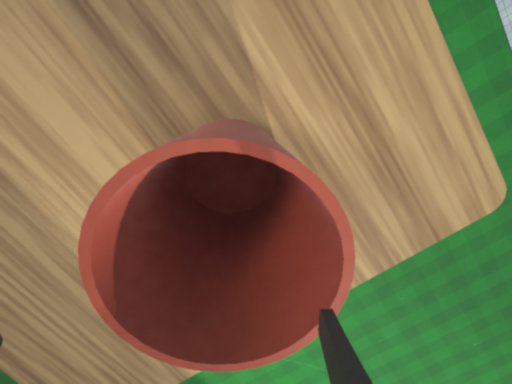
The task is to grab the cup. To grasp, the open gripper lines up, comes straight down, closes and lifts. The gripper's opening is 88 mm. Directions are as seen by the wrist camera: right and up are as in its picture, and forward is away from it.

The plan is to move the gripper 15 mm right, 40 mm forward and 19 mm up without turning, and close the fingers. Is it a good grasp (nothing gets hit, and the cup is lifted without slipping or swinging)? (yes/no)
yes
